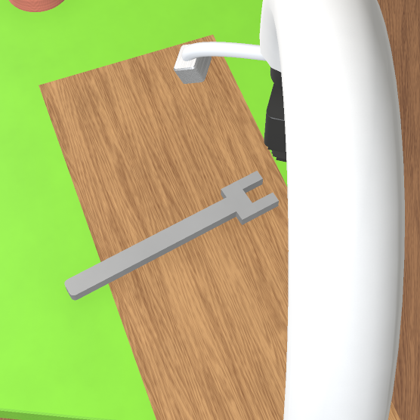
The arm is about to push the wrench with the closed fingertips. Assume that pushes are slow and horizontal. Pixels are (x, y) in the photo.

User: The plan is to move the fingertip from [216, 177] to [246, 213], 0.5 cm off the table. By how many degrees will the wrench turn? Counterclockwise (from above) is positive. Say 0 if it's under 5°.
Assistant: -20
